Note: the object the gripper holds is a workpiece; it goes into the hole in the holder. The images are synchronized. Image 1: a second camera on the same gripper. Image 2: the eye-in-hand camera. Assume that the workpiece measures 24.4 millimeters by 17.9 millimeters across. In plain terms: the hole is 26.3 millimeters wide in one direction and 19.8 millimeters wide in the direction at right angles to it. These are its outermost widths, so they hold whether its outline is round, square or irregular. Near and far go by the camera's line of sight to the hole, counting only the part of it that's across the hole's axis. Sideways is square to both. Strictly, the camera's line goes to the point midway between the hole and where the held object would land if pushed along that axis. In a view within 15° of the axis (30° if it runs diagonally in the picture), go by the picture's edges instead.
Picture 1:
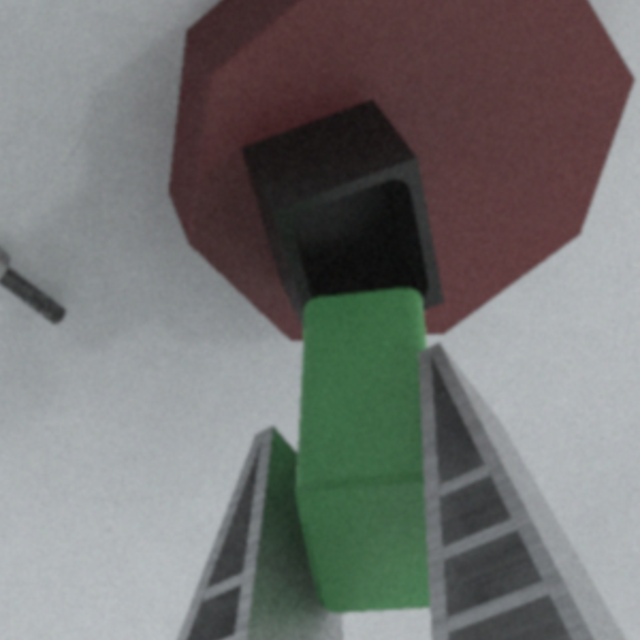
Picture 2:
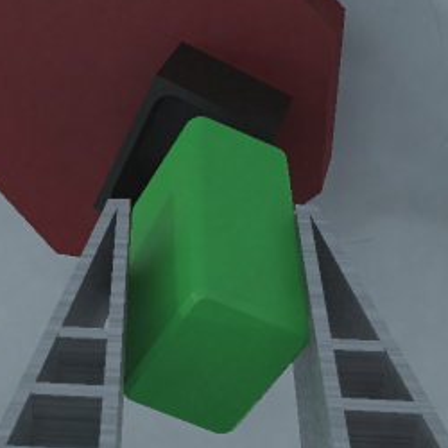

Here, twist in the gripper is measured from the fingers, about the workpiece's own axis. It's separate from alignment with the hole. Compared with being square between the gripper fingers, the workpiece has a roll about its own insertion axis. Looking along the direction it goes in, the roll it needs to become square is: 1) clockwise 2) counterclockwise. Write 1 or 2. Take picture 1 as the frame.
2
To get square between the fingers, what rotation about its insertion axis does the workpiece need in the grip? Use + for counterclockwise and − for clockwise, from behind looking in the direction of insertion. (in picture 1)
25.7°
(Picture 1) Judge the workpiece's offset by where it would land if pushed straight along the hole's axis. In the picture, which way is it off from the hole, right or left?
left
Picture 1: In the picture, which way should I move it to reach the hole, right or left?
right
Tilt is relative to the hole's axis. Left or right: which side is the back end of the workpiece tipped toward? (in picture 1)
Left
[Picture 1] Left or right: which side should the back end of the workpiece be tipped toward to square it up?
Right
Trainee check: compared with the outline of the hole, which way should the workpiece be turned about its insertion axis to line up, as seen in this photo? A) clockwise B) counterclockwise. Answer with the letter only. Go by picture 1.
B
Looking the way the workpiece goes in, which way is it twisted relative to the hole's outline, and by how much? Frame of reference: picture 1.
Clockwise, 4.5°
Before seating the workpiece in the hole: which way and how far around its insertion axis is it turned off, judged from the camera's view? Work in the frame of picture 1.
clockwise 4.5°
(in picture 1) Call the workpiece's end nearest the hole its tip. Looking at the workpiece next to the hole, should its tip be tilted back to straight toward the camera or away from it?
Its tip should be tilted back toward the camera.
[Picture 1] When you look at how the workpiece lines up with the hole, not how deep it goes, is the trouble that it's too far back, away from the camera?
Yes
